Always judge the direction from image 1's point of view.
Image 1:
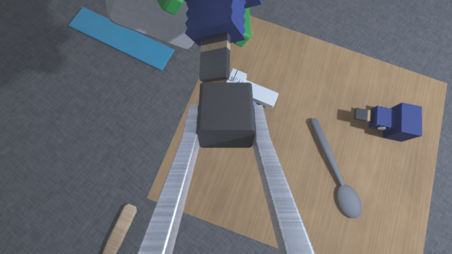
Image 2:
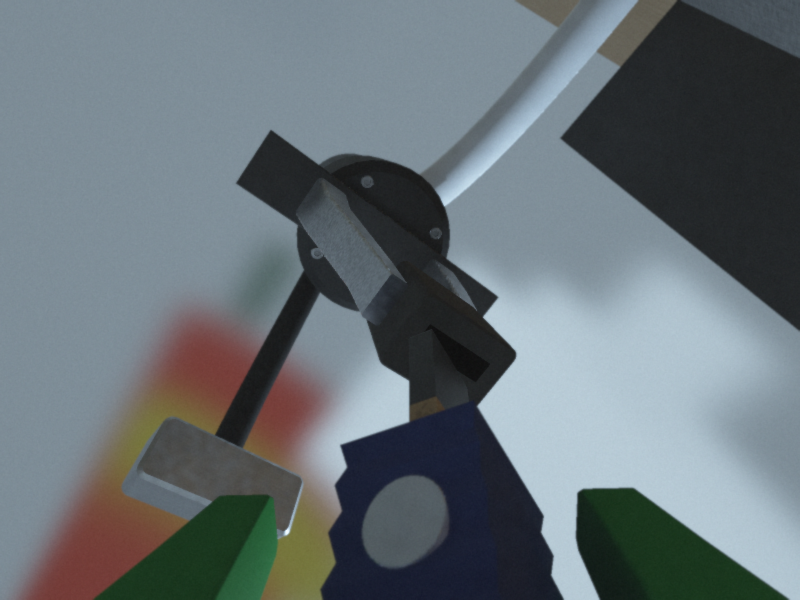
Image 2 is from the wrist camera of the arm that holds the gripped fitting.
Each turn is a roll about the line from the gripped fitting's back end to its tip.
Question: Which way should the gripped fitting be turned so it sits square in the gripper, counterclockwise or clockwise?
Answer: counterclockwise
